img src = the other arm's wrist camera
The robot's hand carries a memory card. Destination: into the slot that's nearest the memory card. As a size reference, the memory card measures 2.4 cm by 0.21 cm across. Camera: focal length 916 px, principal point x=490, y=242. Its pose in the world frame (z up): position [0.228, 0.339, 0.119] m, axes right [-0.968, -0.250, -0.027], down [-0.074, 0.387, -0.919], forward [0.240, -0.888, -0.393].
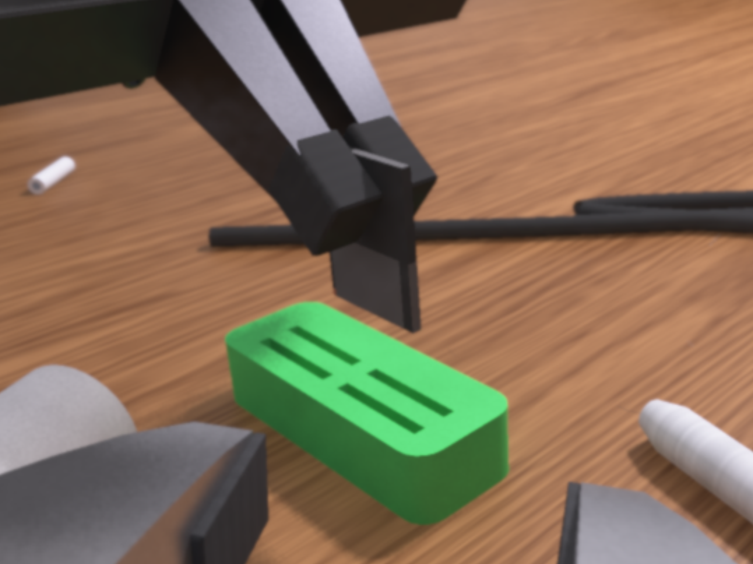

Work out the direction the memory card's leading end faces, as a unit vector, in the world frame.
[0.00, 0.00, -1.00]
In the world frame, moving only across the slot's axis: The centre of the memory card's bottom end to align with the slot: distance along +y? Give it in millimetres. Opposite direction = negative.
-1
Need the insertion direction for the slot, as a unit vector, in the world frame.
[0.00, 0.00, -1.00]
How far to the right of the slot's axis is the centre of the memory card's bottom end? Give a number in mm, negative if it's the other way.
1
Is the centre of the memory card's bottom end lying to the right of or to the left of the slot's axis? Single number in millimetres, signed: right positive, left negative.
1
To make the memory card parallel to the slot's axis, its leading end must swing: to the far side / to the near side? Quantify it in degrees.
0°
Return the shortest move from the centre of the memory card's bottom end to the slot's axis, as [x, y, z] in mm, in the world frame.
[1.3, -0.7, 0.0]
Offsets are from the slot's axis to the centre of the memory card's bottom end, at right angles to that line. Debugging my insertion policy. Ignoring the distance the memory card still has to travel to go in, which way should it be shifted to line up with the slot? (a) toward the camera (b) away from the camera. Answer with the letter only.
b
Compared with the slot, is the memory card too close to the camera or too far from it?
Too close
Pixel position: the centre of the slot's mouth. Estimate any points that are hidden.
x=379, y=407
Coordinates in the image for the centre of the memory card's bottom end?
x=375, y=312
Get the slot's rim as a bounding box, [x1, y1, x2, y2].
[336, 382, 425, 434]
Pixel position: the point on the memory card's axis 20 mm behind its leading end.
x=367, y=215
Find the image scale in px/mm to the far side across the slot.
2.7
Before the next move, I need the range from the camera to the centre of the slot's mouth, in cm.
19.0 cm
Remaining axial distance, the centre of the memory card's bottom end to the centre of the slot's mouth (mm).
22 mm
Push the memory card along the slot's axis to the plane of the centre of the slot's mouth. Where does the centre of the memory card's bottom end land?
x=384, y=410
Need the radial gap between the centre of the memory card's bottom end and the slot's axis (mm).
2
